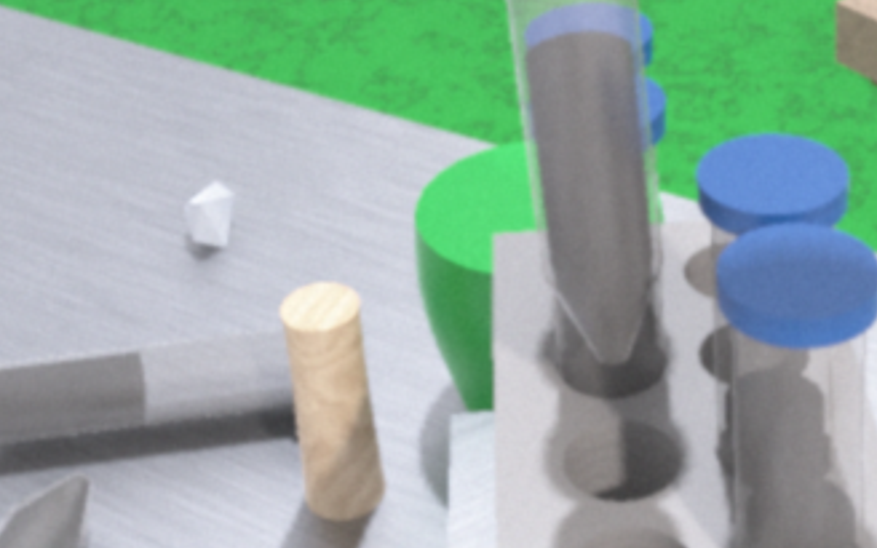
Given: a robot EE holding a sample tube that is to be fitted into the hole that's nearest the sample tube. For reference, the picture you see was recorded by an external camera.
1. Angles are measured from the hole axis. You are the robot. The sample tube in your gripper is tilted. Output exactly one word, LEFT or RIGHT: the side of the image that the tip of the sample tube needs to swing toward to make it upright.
LEFT
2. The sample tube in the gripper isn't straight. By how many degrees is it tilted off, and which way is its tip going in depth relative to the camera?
4°, tip toward the camera
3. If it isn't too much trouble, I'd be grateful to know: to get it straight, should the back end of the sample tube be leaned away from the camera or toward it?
Toward
